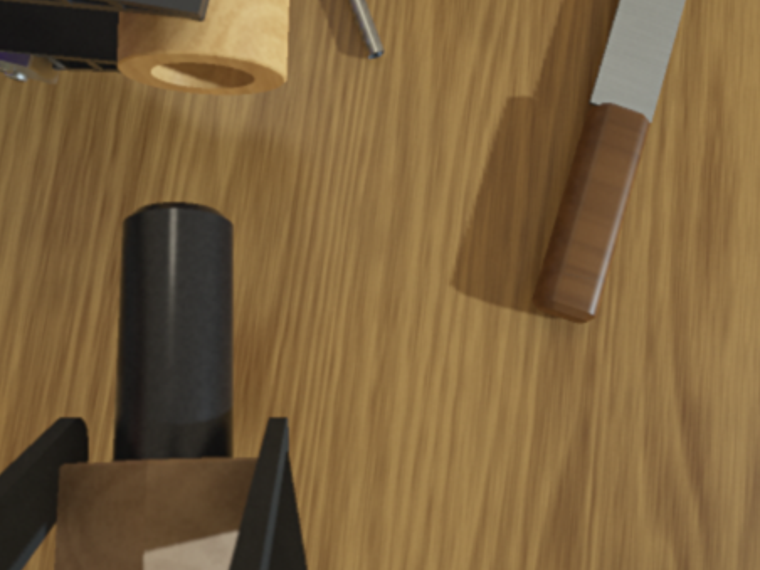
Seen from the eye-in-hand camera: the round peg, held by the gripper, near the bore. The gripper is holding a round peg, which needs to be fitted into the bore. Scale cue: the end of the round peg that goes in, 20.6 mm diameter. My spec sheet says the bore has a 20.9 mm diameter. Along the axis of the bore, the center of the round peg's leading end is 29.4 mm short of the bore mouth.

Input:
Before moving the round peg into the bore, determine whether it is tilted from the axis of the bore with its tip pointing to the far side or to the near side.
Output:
far side

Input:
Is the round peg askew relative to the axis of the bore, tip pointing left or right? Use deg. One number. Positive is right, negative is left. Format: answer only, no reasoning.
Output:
-1

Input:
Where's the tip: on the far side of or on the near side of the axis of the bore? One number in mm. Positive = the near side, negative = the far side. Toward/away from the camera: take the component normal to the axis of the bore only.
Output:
10

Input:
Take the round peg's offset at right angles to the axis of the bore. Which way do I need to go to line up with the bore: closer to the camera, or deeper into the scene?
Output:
Deeper into the scene.
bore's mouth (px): (203, 76)
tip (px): (178, 216)
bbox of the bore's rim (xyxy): [151, 62, 255, 88]
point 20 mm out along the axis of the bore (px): (200, 174)
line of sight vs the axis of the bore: 76°
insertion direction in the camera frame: [0.03, -1.00, 0.01]
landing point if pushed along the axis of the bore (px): (184, 61)
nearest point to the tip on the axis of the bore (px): (198, 220)
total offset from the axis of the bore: 11 mm
